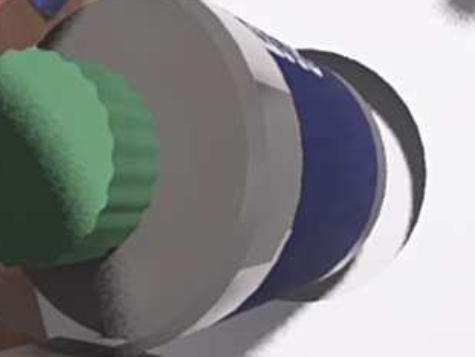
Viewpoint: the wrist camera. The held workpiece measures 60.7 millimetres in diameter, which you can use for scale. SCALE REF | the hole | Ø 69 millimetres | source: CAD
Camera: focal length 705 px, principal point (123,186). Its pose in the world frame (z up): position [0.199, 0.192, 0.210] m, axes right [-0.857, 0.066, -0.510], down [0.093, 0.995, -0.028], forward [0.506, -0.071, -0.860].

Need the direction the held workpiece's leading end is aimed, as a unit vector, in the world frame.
[0.00, -0.02, -1.00]

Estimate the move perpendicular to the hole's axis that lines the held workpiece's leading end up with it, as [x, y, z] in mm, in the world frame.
[-2.5, 0.2, 0.0]

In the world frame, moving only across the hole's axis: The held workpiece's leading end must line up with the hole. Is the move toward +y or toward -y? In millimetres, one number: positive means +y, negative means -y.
0.2

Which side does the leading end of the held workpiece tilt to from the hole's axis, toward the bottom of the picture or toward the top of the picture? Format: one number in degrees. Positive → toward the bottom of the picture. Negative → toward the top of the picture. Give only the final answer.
-1

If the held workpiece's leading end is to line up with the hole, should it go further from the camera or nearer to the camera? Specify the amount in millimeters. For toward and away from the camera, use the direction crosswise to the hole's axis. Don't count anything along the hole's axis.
Nearer, 2.5 mm
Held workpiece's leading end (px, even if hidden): (265,173)
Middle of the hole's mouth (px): (289,175)
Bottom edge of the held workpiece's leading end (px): (251,280)
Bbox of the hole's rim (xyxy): [175, 48, 426, 302]
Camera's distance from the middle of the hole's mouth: 19.6 cm
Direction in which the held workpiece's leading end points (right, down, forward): [0.51, 0.01, 0.86]
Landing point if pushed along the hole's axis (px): (280,175)
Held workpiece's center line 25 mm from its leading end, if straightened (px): (228,168)
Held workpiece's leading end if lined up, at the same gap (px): (274,173)
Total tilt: 1°
